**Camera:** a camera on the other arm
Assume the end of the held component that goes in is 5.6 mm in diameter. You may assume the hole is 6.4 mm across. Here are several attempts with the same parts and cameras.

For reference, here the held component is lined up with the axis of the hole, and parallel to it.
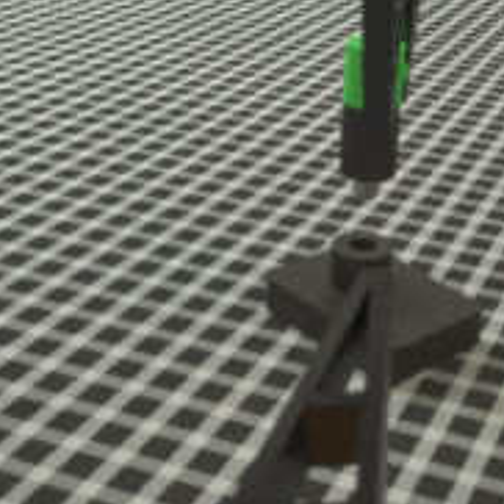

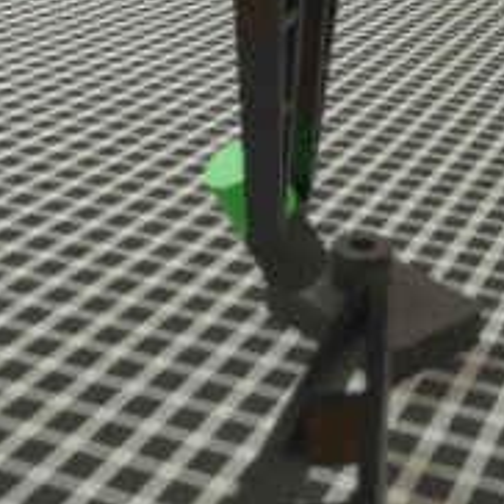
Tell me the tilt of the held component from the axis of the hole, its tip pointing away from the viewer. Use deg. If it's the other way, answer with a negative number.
19
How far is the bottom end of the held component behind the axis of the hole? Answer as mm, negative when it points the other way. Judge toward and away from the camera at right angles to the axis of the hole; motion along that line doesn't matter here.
-25
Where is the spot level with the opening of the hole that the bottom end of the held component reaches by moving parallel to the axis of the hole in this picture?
x=310, y=299
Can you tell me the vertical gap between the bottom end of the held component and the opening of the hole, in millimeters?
2

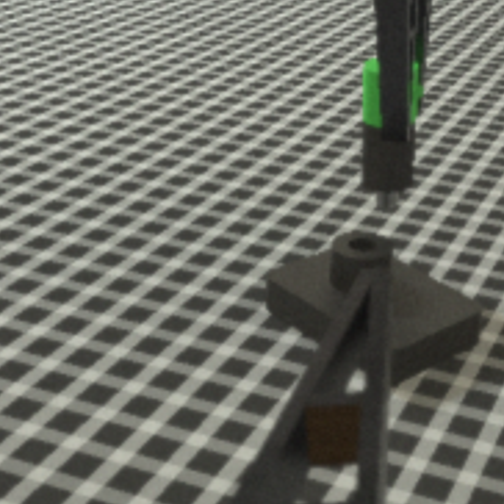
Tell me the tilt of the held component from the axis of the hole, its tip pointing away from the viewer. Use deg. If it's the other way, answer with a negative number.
2
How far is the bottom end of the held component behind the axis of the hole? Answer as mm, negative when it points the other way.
22
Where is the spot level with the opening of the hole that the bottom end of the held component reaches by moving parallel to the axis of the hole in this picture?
x=386, y=204
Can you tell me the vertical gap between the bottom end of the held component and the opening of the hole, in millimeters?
0

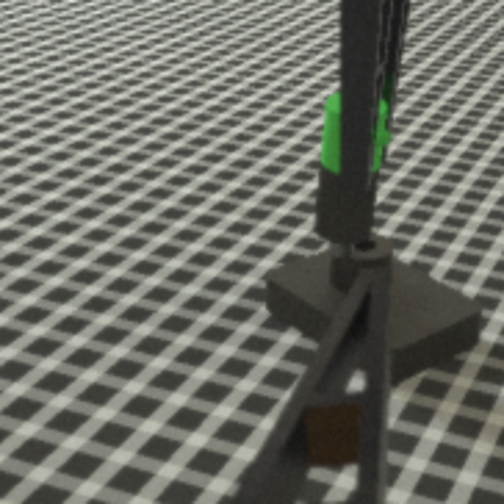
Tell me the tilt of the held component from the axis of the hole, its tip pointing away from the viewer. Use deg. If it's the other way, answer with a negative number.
6
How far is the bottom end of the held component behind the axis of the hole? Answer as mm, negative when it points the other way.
-5
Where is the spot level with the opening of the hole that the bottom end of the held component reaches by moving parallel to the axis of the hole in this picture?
x=340, y=253
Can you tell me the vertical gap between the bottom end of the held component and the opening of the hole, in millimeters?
0

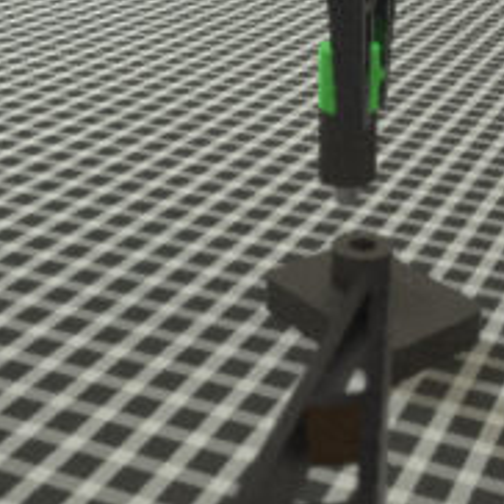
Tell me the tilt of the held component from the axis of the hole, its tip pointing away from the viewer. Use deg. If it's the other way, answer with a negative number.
0
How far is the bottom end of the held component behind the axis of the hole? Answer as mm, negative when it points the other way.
-4
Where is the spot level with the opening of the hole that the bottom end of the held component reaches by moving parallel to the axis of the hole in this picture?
x=343, y=251
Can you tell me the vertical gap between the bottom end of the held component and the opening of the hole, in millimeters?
11

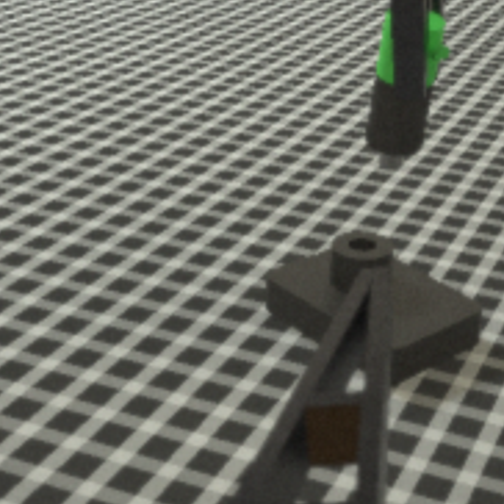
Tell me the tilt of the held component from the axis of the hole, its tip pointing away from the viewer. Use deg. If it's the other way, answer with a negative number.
8
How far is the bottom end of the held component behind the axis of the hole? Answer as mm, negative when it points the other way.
-1
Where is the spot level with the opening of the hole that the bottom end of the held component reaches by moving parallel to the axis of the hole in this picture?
x=383, y=247
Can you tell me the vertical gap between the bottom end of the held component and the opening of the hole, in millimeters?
19
